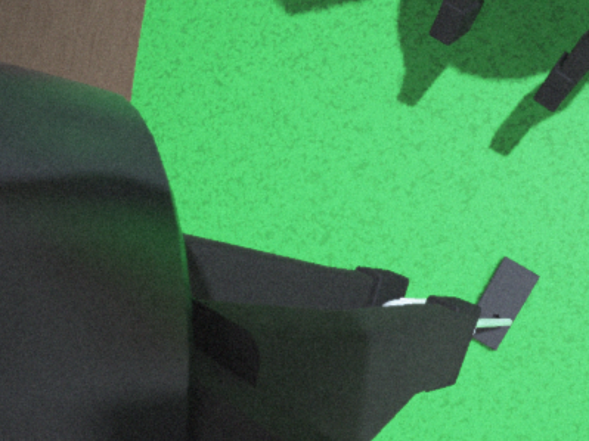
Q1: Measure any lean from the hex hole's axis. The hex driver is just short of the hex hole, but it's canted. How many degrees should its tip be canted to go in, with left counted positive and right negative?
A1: +17°
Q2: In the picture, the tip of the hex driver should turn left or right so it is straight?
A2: left
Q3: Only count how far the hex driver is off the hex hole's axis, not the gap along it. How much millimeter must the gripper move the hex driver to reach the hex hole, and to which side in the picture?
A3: 6.4 mm to the left
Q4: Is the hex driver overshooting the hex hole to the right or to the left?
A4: right
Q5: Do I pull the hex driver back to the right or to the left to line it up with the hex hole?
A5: left
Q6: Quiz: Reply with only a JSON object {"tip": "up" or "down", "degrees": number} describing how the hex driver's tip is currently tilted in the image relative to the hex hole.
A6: {"tip": "down", "degrees": 8}
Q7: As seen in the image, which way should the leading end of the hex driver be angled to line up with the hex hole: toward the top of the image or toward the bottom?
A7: top
